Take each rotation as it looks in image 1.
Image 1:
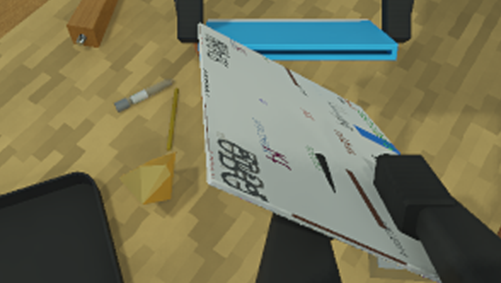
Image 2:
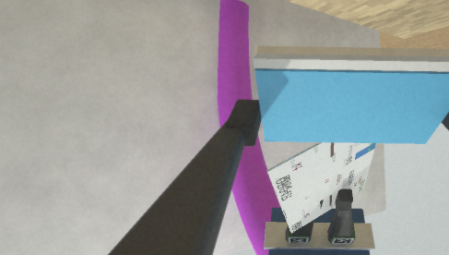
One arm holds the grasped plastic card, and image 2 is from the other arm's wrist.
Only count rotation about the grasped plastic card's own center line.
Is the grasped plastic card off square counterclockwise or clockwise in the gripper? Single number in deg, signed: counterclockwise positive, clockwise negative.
-28.9

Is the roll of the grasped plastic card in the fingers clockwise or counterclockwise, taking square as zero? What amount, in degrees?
28.9° clockwise
